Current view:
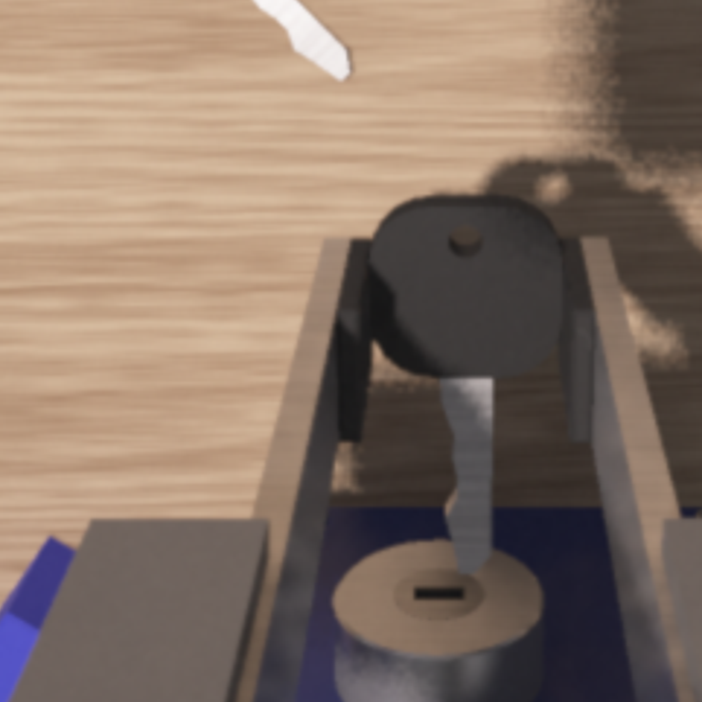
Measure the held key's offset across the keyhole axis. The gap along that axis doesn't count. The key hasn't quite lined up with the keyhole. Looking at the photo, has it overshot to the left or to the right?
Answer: It has overshot to the right.
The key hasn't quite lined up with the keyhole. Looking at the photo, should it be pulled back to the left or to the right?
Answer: It should be pulled back to the left.
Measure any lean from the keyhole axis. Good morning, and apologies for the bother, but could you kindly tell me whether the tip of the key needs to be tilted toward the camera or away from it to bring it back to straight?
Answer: Toward
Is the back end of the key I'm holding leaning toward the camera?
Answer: Yes.
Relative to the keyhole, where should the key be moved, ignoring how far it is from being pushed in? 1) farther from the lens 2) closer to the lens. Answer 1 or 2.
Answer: 1
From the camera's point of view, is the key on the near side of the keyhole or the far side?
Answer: The near side.
